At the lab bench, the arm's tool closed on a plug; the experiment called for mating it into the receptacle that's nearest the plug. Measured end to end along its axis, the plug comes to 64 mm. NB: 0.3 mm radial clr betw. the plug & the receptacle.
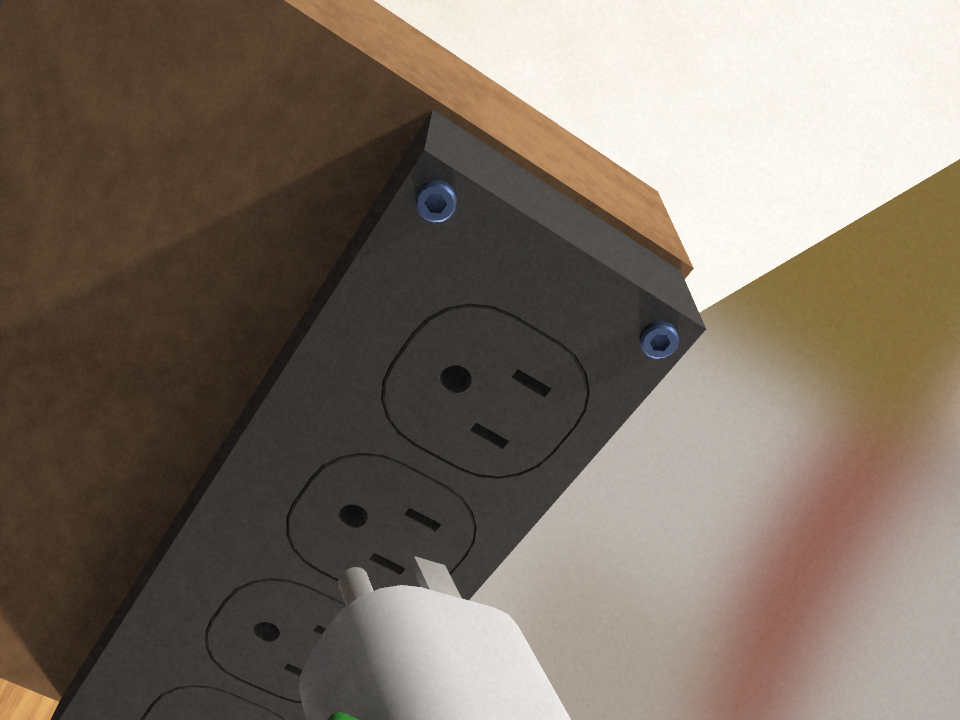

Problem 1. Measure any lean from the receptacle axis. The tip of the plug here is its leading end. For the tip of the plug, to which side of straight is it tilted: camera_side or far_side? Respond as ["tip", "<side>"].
["tip", "far_side"]
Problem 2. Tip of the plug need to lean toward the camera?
Yes
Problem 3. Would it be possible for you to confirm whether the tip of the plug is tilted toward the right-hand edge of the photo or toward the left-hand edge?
It is tilted toward the left-hand edge.
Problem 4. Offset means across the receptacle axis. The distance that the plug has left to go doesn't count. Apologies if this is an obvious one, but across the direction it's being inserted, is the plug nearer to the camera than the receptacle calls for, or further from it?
nearer
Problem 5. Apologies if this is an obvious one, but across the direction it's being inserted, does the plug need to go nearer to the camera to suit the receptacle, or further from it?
further
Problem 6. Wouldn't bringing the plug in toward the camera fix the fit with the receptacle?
No
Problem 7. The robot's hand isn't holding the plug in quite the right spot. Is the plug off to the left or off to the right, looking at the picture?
It's off to the right.
